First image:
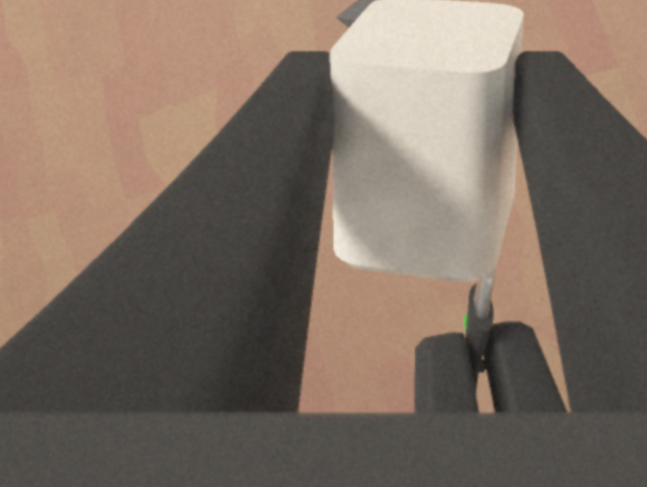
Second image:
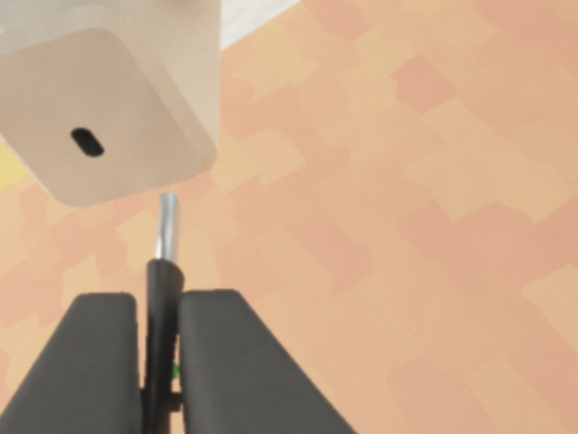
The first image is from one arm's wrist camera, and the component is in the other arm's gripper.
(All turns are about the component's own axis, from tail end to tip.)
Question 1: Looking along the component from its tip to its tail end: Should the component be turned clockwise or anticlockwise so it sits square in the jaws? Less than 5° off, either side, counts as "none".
anticlockwise

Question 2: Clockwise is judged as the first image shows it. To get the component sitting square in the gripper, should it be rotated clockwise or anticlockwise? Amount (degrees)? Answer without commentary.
anticlockwise, 10.3°

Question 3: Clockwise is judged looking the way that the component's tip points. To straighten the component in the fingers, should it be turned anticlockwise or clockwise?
clockwise
